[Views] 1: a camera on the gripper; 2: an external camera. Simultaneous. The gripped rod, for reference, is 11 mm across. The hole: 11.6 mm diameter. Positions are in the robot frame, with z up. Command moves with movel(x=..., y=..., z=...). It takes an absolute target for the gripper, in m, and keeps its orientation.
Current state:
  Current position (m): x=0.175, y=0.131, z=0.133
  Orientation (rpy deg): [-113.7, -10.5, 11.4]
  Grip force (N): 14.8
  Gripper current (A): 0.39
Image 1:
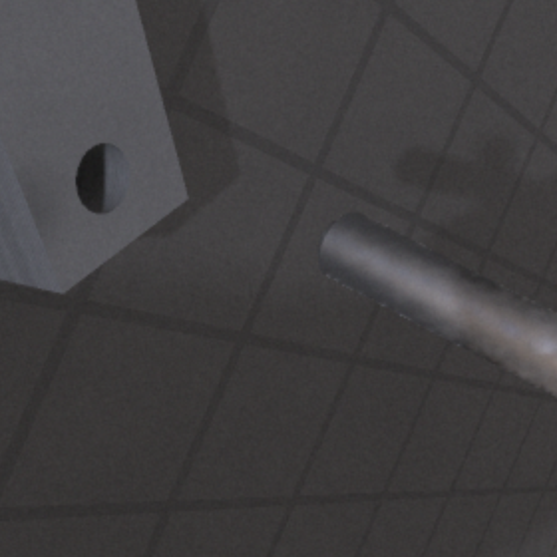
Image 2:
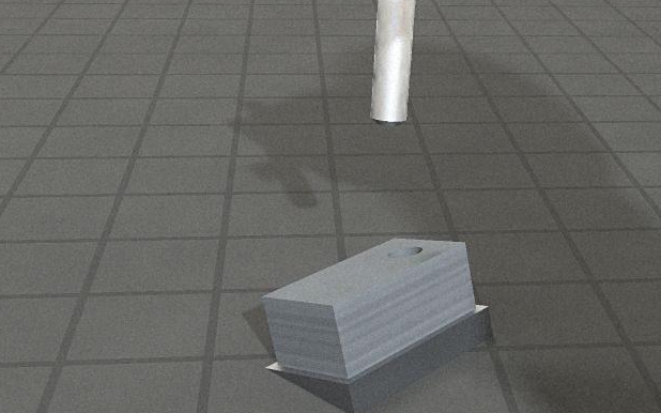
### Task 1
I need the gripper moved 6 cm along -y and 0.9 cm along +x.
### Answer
movel(x=0.184, y=0.071, z=0.133)
